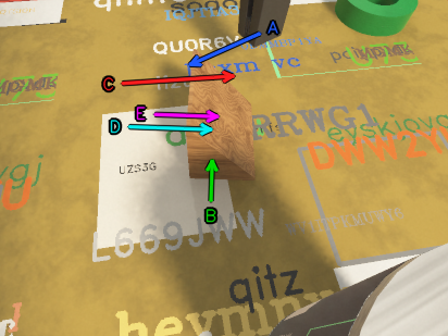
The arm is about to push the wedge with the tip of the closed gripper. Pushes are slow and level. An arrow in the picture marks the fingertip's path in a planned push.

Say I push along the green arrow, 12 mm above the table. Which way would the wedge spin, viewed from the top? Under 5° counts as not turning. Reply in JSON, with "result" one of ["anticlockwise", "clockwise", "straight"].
{"result": "straight"}
